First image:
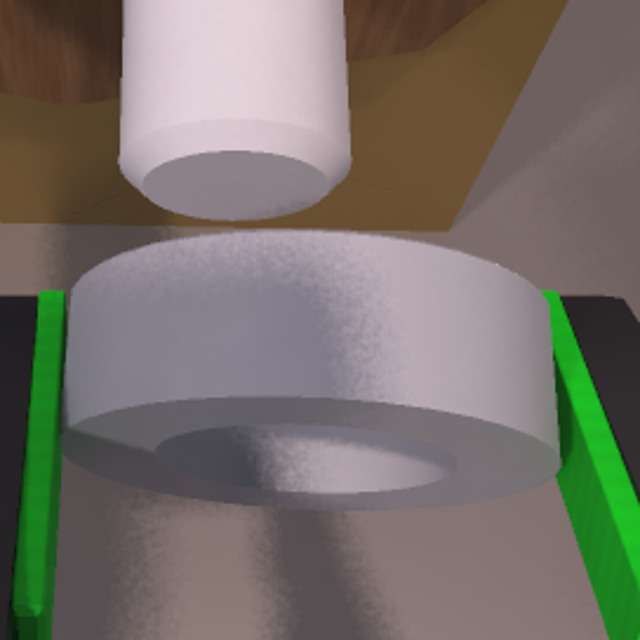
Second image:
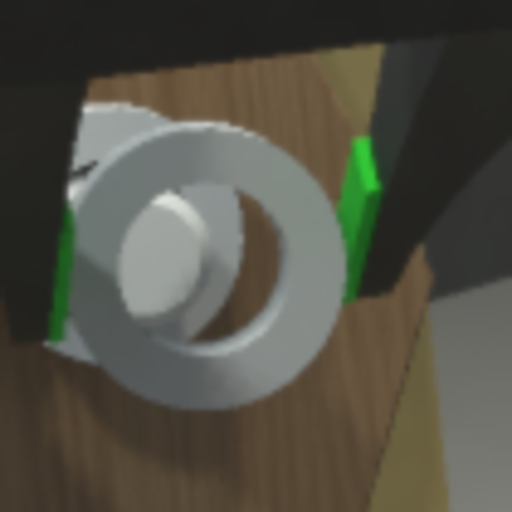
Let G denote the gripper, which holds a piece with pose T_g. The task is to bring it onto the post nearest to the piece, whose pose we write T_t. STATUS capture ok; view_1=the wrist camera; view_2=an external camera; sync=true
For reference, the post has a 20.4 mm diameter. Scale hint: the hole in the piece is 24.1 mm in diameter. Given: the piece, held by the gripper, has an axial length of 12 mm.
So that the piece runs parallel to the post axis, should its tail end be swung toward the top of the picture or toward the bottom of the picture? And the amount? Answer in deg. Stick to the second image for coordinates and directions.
0 deg
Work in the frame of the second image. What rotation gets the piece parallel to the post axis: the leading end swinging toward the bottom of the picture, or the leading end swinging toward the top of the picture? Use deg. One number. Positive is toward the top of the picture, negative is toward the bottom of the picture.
0
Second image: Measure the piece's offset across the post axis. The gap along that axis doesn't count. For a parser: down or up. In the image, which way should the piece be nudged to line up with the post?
down
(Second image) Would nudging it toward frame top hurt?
Yes
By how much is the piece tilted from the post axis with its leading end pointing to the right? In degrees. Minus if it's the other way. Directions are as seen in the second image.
2
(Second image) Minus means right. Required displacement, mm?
6 mm
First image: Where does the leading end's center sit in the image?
(306, 311)
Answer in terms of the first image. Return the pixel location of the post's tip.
(235, 187)
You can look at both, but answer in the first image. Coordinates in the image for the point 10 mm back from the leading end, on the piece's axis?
(305, 432)
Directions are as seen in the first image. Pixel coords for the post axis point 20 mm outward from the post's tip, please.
(237, 418)
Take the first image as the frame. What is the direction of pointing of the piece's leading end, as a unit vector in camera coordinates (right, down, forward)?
[0.06, -0.87, 0.49]
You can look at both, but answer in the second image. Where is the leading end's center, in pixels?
(195, 260)
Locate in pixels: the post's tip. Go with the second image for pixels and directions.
(145, 259)
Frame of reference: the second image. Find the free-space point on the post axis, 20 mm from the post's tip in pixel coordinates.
(164, 273)
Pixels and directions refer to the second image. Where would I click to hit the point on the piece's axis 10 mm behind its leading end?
(203, 268)
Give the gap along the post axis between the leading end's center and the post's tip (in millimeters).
11 mm
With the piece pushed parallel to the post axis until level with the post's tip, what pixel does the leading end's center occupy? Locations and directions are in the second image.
(184, 253)
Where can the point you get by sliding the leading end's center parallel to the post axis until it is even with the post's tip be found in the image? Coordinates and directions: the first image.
(302, 188)
